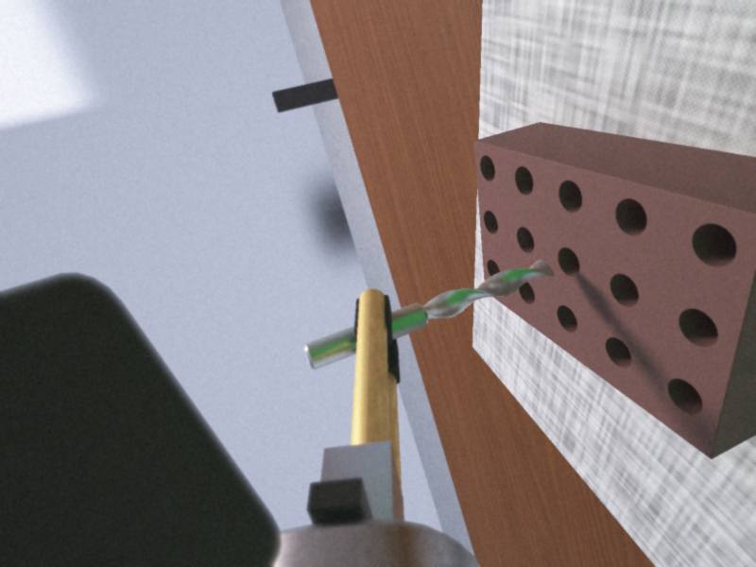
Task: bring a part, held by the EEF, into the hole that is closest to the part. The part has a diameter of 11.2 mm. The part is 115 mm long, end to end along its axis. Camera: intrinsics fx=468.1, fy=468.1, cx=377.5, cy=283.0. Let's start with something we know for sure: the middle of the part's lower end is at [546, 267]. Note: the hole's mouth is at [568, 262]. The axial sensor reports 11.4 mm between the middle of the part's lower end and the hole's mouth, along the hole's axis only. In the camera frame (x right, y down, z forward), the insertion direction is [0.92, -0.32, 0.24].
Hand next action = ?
It's lined up and straight, so push it straight in.

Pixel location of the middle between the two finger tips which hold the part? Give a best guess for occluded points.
[378, 325]

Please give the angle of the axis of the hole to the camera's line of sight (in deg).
54.4

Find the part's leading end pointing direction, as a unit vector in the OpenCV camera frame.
[0.92, -0.32, 0.24]

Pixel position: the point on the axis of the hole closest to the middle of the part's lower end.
[548, 269]
